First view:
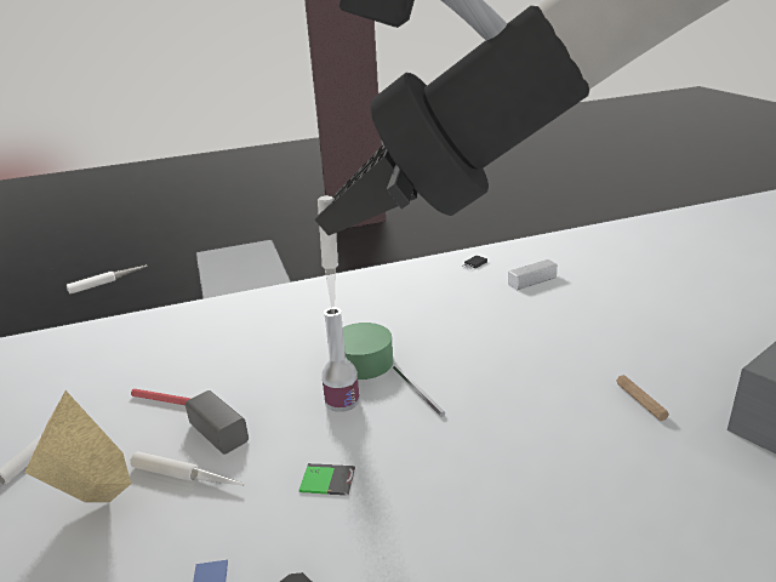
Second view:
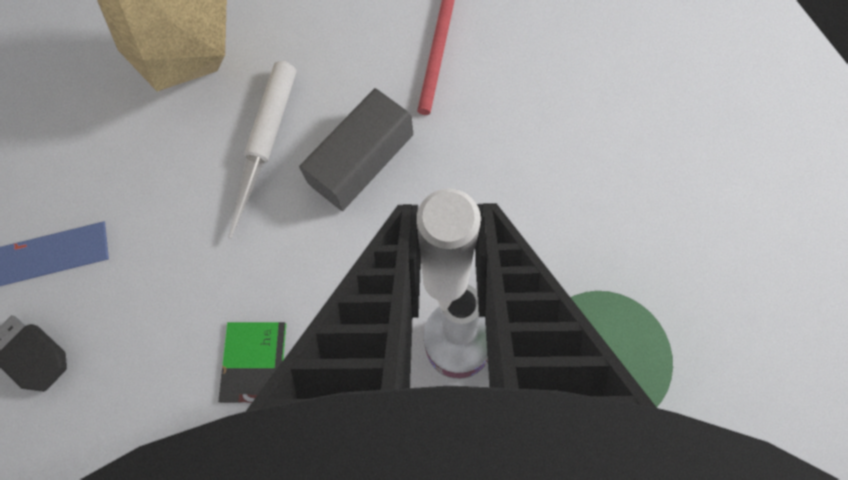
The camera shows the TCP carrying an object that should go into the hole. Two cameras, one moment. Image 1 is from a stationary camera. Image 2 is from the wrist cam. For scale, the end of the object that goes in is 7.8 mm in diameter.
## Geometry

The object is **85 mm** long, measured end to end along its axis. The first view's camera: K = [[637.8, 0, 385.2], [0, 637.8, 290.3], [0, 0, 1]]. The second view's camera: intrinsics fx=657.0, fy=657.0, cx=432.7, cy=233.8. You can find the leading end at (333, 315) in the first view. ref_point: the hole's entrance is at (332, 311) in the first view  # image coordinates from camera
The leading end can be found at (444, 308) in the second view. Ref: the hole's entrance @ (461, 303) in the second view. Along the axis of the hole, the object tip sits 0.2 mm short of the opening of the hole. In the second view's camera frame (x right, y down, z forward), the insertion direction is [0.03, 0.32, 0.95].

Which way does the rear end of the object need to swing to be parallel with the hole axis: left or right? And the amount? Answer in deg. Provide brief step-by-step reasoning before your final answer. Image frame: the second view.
Leading end at (444, 308)
50 mm back along its center line: (446, 267)
If it were straight, that would be at (441, 259)
The difference has a component of 4.2 px right
At about 4.6 px/mm, that's 4.2 / 4.6 = 0.9 mm
Its rear end leans asin(0.9 / 50) = 1° that way, so its leading end points left
So: left, 1 deg
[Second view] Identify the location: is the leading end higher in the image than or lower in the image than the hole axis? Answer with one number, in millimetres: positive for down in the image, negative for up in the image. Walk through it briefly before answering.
Leading end at (444, 308), hole at (461, 303)
Gap along the axis ≈ 0.2 mm
Pushed straight in, it lands at (444, 308)
Its miss has a component of 5.3 px down in the image
Scale that way ≈ 3.38 px/mm
Offset = 5.3 / 3.38 = 1.6 mm
So: 1.6
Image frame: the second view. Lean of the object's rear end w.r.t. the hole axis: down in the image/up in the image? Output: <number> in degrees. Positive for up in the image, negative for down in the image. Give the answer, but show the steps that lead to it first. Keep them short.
Leading end at (444, 308)
50 mm back along its center line: (446, 267)
If it were straight, that would be at (441, 259)
The difference has a component of 7.5 px down in the image
At about 4.42 px/mm, that's 7.5 / 4.42 = 1.7 mm
Its rear end leans asin(1.7 / 50) = 2° that way, so its leading end points up in the image
So: -2
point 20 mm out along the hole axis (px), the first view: (329, 286)
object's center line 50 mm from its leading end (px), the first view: (329, 248)
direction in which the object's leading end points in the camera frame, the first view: [0.02, 0.89, 0.45]
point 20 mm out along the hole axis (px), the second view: (462, 286)
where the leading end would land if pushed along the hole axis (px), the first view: (333, 315)
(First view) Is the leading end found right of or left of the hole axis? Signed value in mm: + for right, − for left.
0.3
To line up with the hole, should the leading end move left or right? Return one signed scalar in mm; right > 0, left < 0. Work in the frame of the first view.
-0.3
